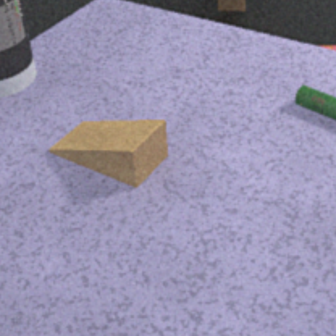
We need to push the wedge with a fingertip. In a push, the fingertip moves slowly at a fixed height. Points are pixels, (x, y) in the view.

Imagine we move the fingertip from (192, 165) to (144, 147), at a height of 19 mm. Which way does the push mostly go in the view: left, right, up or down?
left

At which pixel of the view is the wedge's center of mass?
(118, 146)

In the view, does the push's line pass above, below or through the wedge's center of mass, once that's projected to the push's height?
Through it

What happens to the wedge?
It slides along with almost no turn.
